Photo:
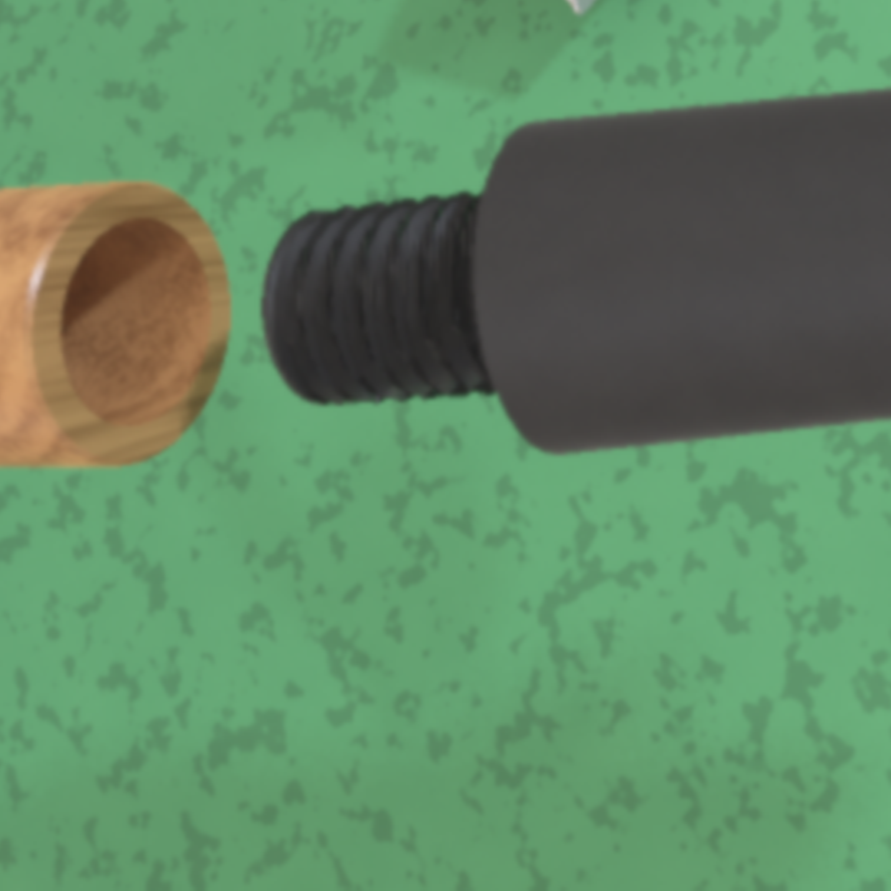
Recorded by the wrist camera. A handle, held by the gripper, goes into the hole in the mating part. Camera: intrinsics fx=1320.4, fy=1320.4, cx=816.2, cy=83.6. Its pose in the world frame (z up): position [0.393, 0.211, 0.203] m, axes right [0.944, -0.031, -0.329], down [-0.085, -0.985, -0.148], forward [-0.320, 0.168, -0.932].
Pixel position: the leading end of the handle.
(320, 307)
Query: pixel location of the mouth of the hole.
(141, 320)
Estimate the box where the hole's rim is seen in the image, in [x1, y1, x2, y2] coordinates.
[60, 218, 210, 426]
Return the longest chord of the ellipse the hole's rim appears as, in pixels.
209 px
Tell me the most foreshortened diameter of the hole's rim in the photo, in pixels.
149 px
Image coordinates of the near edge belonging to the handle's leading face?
(261, 309)
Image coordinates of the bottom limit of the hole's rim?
(136, 425)
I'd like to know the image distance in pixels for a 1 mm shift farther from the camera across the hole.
8.9
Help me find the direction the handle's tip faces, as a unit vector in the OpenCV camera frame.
[-0.96, 0.13, 0.23]
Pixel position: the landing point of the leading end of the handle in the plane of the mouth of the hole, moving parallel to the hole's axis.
(147, 313)
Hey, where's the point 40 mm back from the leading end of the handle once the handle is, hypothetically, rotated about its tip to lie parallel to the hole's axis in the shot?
(803, 290)
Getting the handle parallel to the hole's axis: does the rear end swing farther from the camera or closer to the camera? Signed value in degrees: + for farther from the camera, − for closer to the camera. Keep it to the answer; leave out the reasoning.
+1
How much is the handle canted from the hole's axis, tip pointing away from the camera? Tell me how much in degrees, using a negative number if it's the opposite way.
+1
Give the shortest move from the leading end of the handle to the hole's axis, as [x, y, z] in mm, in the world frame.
[0.1, -0.6, 0.7]
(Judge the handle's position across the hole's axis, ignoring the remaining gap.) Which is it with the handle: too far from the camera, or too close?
Too far from the camera, 0.7 mm.
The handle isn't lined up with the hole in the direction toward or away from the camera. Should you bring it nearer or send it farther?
Nearer
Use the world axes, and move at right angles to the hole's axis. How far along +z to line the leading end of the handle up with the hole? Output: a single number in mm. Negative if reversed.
+0.7
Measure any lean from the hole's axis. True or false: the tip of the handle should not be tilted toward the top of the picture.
False
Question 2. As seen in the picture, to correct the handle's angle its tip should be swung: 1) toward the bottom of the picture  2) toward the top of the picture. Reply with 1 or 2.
2
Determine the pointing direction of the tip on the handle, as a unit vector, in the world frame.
[-0.99, -0.06, 0.08]
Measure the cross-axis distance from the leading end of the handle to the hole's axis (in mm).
0.9 mm
